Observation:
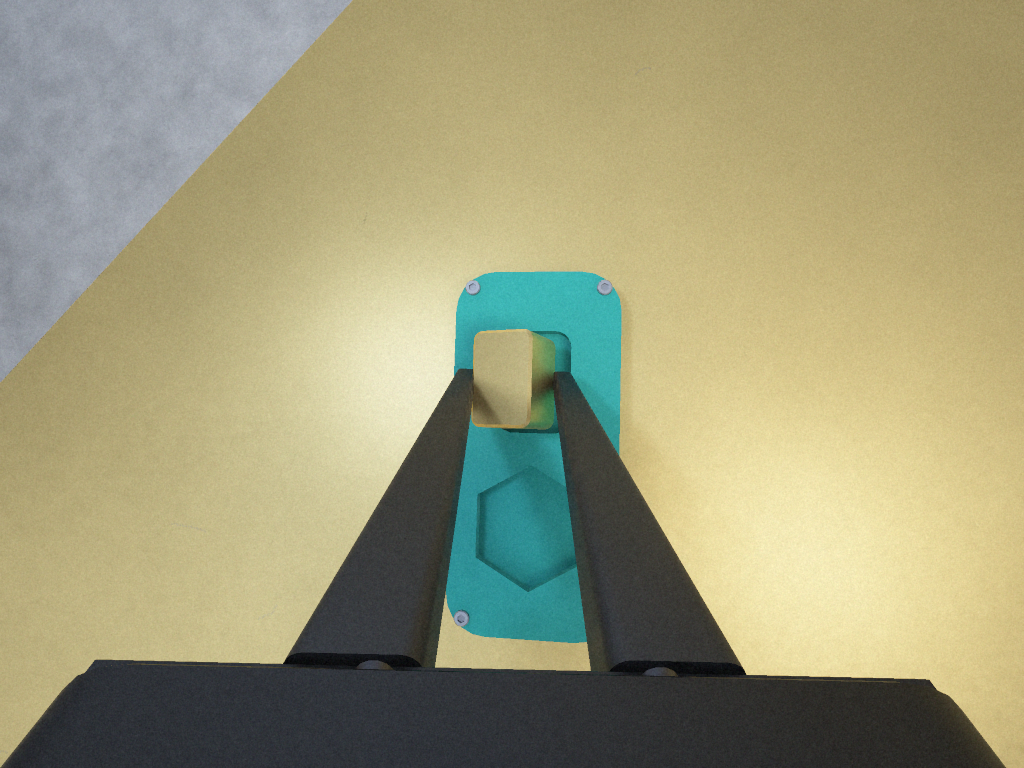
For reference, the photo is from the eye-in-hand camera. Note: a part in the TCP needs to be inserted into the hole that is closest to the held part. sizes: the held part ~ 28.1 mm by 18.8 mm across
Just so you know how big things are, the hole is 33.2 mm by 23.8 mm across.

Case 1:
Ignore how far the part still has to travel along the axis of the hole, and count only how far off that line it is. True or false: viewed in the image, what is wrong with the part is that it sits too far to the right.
False

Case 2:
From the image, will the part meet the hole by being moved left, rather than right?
No

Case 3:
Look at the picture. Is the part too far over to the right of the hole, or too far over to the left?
left

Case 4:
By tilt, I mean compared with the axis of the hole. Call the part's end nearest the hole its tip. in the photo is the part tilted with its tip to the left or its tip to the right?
right

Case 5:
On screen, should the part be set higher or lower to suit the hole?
higher
